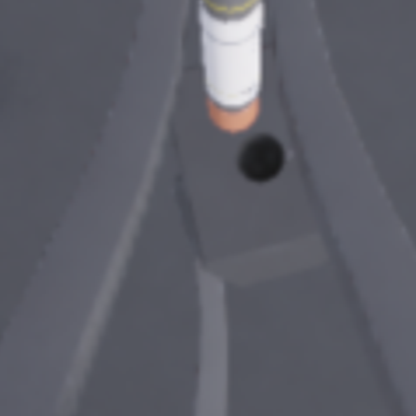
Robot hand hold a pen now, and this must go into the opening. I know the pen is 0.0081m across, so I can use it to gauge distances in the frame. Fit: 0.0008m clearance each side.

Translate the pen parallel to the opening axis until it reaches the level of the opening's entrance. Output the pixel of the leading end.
[267, 144]

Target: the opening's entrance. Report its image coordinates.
[260, 157]

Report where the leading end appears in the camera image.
[233, 108]

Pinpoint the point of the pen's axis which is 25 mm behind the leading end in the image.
[231, 64]

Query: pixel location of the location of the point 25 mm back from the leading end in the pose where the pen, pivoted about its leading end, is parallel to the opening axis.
[201, 76]

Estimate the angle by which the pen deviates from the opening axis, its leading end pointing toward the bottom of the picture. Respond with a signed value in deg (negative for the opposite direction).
4

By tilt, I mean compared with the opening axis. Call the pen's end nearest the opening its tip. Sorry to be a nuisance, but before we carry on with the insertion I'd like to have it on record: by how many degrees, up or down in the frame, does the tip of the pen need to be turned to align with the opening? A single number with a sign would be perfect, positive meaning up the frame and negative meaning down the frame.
+4°

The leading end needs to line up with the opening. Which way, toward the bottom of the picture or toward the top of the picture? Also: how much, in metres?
0.003 m down

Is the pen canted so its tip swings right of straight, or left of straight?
Left

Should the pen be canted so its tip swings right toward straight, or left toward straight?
Right

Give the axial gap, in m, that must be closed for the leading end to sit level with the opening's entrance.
Can't tell exactly from nearly end-on: about 0.010 to 0.038 m. A side view would settle it.

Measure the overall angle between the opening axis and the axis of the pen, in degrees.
11
